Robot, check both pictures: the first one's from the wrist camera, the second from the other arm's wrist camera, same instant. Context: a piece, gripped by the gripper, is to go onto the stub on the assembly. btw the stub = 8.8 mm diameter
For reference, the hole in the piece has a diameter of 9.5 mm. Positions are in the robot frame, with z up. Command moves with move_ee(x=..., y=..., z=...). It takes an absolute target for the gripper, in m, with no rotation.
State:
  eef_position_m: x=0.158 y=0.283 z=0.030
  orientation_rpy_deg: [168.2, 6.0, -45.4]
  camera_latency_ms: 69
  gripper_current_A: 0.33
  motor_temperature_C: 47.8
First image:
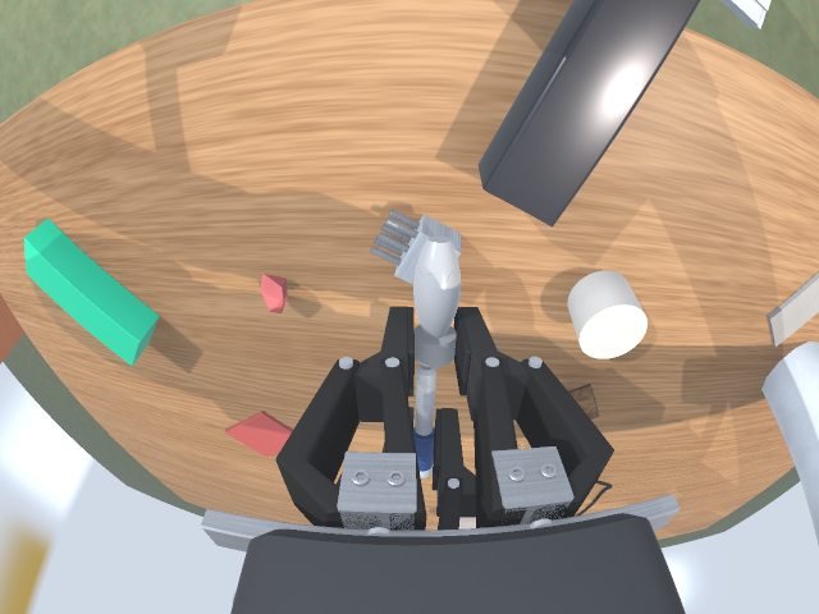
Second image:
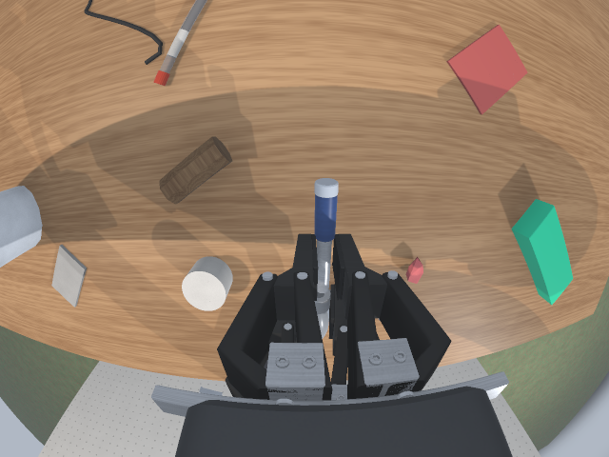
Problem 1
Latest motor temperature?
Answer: 47.8 C
